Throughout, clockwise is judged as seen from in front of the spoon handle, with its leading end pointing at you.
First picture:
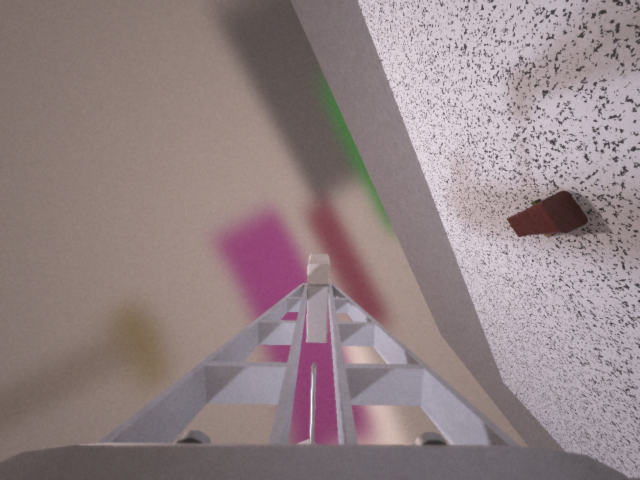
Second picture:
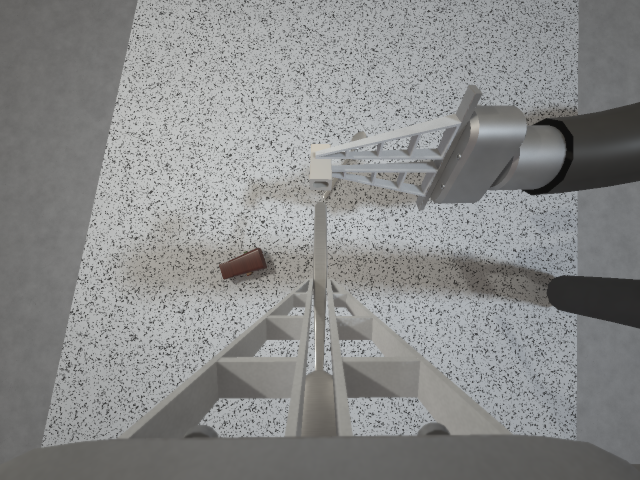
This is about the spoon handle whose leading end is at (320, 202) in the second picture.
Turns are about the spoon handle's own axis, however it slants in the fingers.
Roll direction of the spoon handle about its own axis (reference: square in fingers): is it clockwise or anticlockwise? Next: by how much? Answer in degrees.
0 deg
